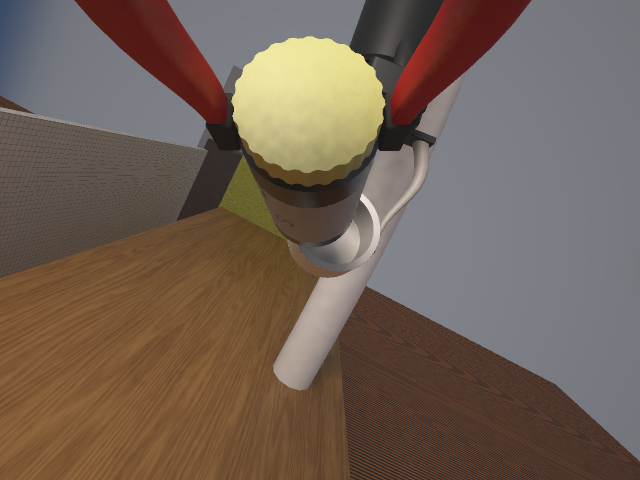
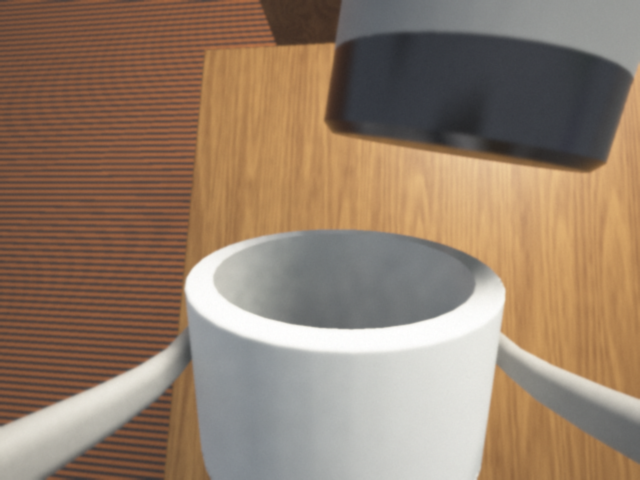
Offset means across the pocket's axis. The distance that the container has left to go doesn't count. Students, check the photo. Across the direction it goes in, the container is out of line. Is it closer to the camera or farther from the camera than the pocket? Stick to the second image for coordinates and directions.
Farther
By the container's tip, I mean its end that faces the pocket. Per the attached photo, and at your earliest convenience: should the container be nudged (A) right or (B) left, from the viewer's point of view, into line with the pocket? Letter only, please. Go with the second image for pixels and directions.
B
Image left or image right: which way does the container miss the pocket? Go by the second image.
Image right
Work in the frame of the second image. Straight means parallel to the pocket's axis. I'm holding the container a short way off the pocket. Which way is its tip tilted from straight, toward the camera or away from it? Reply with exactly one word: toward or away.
toward
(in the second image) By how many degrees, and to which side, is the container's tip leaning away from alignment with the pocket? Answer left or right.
8 degrees, left
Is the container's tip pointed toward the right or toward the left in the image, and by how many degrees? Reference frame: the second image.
Toward the left, 8°
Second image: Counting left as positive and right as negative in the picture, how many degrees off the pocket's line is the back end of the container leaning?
-8°
